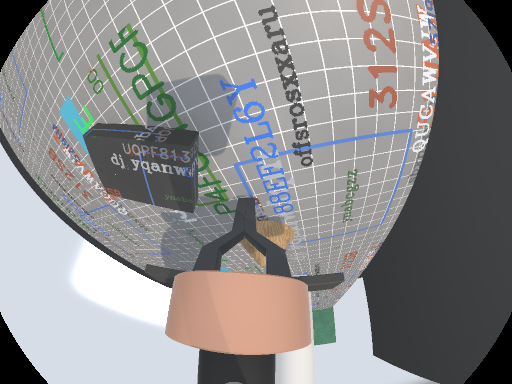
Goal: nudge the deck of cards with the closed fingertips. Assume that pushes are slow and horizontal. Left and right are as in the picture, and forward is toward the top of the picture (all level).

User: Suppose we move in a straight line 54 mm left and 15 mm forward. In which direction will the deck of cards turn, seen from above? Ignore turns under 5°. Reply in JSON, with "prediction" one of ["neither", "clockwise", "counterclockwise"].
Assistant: {"prediction": "clockwise"}

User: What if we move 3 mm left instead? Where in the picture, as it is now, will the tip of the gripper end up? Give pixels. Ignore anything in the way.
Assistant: (242, 202)

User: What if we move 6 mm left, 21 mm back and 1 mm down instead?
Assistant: (241, 215)

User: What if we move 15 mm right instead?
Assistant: (265, 202)
